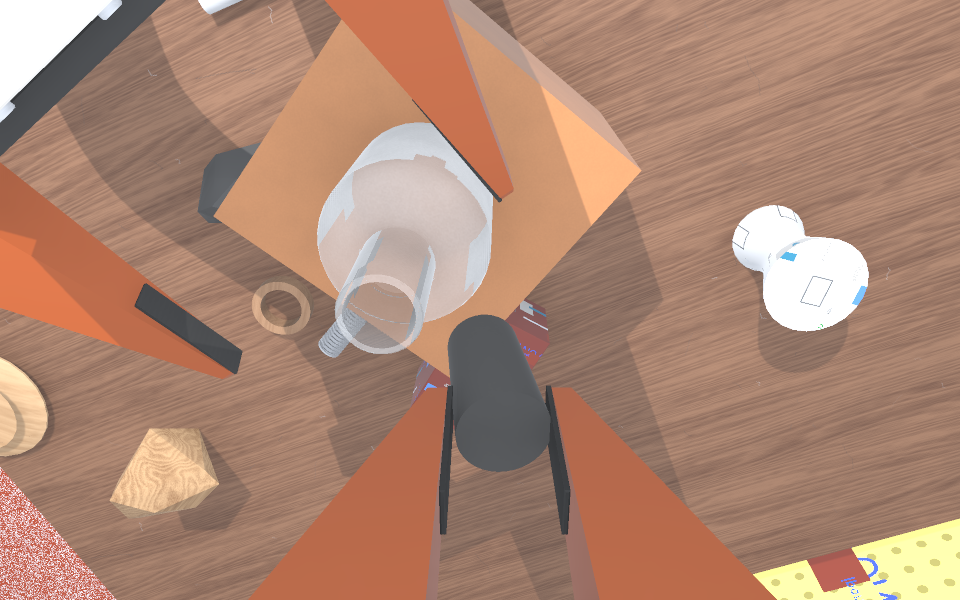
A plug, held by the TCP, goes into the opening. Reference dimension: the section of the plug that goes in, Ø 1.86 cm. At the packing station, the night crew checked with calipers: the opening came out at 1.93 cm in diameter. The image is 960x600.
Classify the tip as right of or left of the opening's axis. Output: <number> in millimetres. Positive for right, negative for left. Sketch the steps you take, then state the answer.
Tip at [482, 345], opening at [378, 316]
Gap along the axis ≈ 11.2 mm
Pushed straight in, it lands at [483, 324]
Its miss has a component of 104.3 px right
Scale that way ≈ 3.84 px/mm
Offset = 104.3 / 3.84 = 27.2 mm
Answer: 27.2
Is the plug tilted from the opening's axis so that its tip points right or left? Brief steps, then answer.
Tip at [482, 345]
30 mm back along its center line: [500, 417]
If it were straight, that would be at [478, 415]
The difference has a component of 21.2 px right
At about 4.79 px/mm, that's 21.2 / 4.79 = 4.4 mm
Its rear end leans asin(4.4 / 30) = 8° that way, so its tip points left
Answer: Left
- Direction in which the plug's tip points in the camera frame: [-0.12, -0.44, 0.89]
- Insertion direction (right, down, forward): [0.03, -0.43, 0.90]
